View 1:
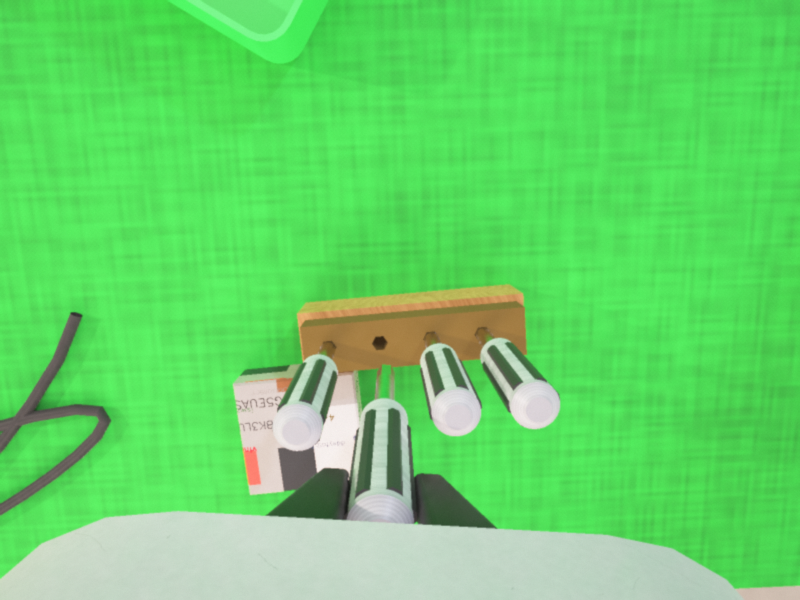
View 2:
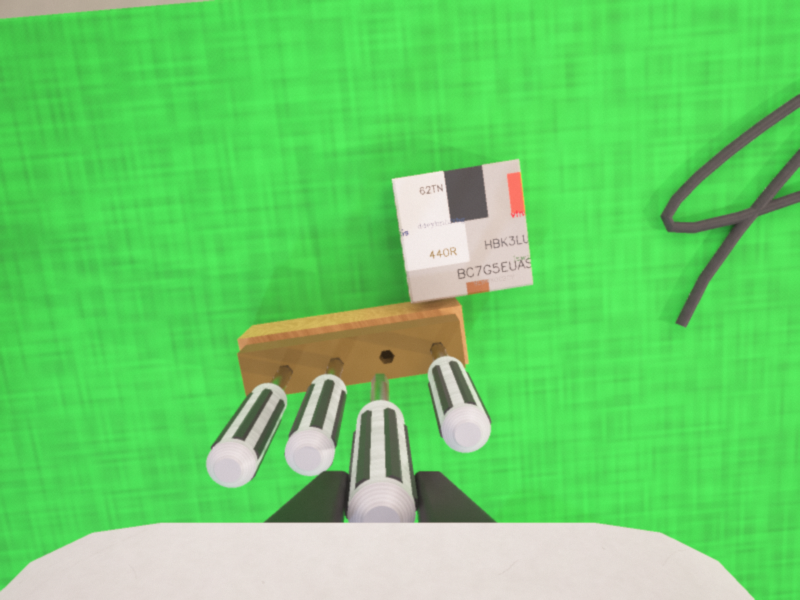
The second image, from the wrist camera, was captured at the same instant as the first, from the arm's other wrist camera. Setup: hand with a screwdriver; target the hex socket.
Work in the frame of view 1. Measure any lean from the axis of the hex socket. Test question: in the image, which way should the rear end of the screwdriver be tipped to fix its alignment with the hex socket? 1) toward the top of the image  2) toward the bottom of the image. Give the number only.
1
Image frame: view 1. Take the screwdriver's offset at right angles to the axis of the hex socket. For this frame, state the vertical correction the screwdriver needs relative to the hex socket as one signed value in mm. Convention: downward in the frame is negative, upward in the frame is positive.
+1.4 mm
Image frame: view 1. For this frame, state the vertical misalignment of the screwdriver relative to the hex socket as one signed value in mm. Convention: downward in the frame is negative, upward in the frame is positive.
-1.4 mm
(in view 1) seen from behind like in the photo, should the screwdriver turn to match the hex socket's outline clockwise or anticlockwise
anticlockwise
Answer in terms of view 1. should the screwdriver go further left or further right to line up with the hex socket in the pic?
further left
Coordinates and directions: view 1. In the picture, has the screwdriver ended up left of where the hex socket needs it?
No
